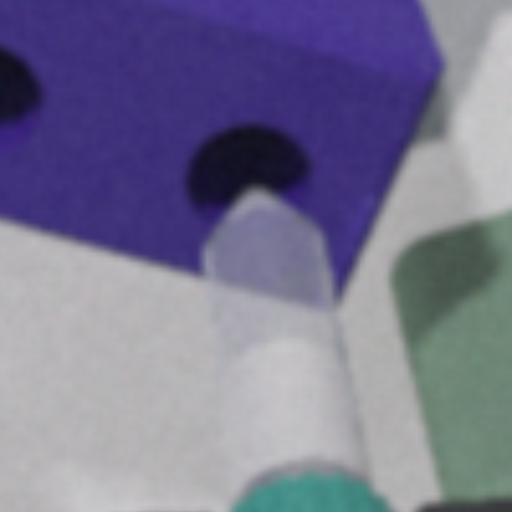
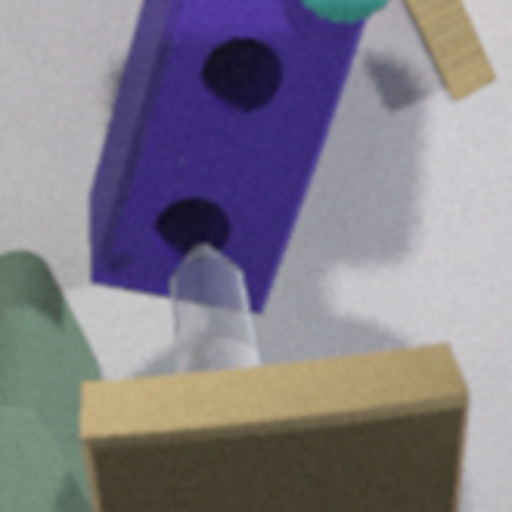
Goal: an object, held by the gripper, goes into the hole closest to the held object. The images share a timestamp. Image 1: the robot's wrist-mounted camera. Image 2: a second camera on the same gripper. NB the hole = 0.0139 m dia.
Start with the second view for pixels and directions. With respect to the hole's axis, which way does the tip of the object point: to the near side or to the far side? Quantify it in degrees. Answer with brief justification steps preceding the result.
Tip at (201, 251)
30 mm back along its center line: (216, 357)
If it were straight, that would be at (222, 355)
The difference has a component of 1.8 px to the far side
At about 5.29 px/mm, that's 1.8 / 5.29 = 0.3 mm
Its rear end leans asin(0.3 / 30) = 1° that way, so its tip points to the near side
Final answer: near side, 1°

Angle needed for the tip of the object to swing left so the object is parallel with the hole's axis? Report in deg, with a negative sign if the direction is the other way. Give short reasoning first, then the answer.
Tip at (201, 251)
30 mm back along its center line: (216, 357)
If it were straight, that would be at (222, 355)
The difference has a component of 5.8 px left
At about 6.77 px/mm, that's 5.8 / 6.77 = 0.9 mm
Its rear end leans asin(0.9 / 30) = 2° that way, so its tip points right
Final answer: 2
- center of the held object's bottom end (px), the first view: (256, 202)
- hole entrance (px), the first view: (249, 180)
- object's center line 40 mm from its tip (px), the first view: (293, 441)
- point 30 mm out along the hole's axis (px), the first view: (269, 334)
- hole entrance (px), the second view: (191, 231)
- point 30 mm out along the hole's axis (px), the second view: (210, 328)
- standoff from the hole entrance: 6.8 mm
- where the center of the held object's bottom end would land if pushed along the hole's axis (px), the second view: (197, 232)
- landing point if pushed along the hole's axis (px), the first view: (252, 171)

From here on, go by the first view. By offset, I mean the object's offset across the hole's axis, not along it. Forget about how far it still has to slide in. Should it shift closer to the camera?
No

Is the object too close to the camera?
Yes.
